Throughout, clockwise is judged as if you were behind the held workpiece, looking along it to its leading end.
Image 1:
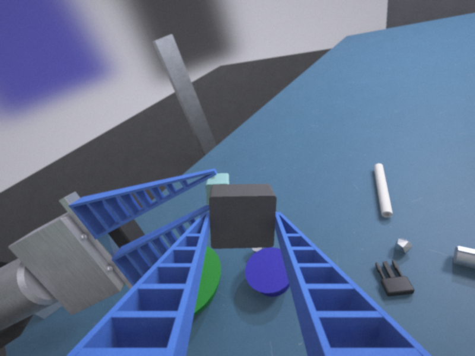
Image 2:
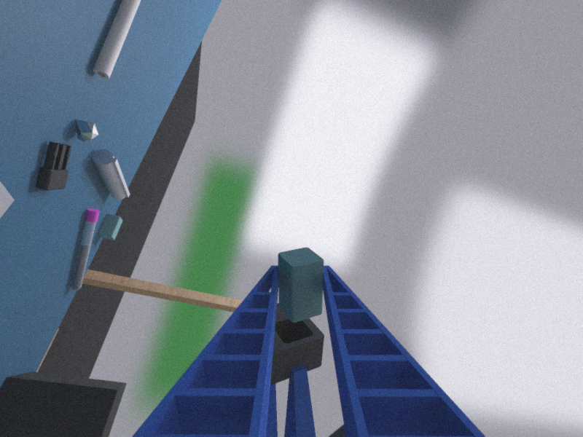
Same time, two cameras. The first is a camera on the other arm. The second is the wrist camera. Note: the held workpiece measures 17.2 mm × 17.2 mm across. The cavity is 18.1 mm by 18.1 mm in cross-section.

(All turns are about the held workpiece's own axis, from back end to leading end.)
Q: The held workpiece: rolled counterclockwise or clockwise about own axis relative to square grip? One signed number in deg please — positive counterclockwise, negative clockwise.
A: 26
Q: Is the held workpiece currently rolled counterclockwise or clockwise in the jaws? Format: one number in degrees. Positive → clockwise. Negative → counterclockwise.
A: -26
